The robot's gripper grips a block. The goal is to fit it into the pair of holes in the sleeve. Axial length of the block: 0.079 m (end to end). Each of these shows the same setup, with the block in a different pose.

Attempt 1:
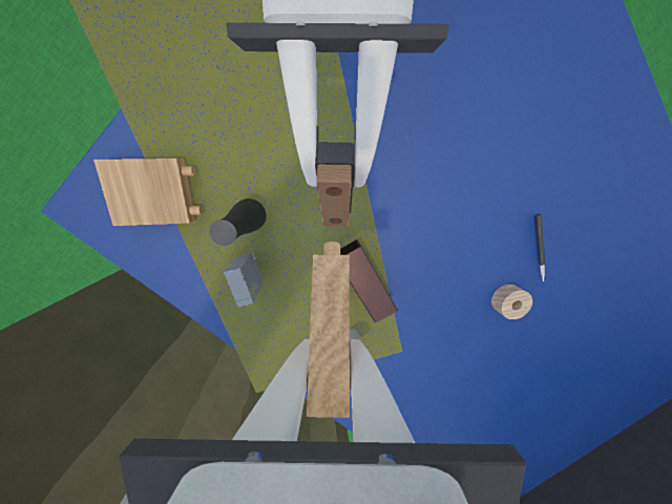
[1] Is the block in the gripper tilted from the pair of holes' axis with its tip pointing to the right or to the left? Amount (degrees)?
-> left, 1°
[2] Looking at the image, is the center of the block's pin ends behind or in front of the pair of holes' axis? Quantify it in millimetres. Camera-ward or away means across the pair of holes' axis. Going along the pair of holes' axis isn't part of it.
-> behind, 6.3 mm
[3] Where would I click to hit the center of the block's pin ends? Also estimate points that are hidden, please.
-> (333, 254)
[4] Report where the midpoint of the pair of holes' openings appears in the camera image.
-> (335, 207)

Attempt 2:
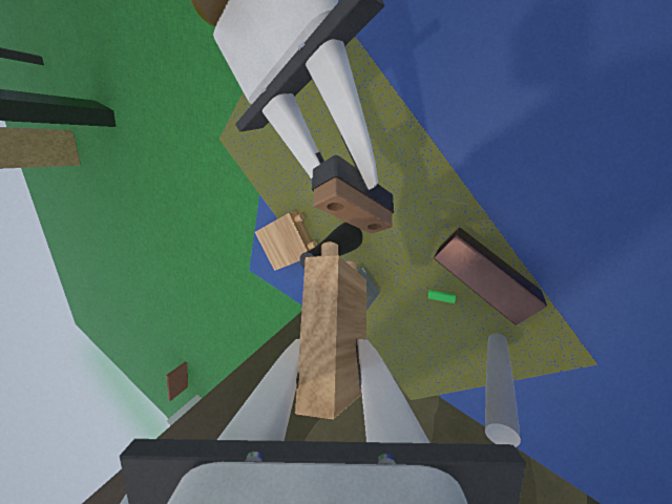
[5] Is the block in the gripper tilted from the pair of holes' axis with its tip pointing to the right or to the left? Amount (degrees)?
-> right, 1°
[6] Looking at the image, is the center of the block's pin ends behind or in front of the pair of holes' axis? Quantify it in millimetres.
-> behind, 4.1 mm
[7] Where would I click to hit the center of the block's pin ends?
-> (341, 254)
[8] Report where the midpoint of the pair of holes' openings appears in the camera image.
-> (356, 217)

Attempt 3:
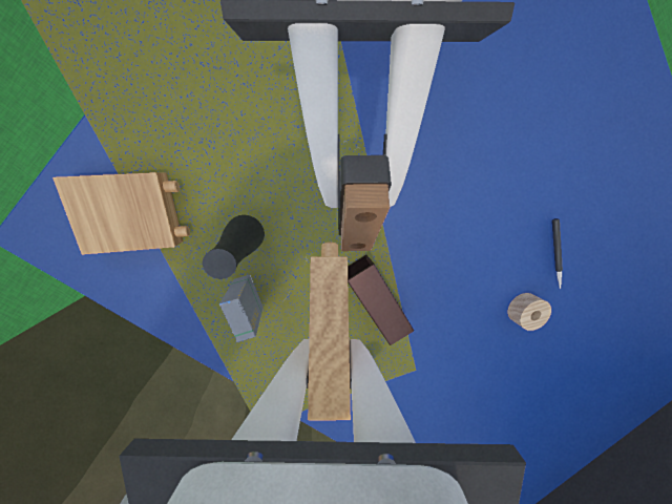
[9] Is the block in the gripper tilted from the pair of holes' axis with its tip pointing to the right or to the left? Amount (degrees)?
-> right, 1°
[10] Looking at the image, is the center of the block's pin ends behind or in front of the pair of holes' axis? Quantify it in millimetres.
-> behind, 25.5 mm
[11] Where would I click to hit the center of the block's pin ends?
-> (331, 253)
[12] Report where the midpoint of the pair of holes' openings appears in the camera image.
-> (361, 233)

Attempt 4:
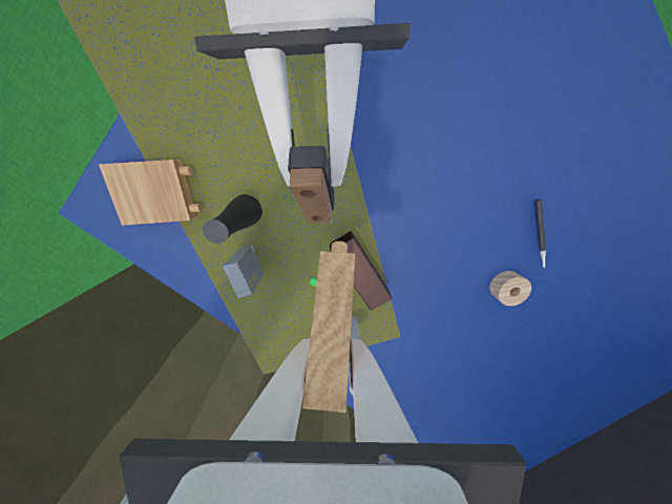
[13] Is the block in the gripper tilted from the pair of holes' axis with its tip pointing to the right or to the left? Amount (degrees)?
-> right, 4°
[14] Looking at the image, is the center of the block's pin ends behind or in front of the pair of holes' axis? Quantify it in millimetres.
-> behind, 1.2 mm
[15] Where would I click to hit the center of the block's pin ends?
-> (340, 257)
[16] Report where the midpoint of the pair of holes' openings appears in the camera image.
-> (313, 207)
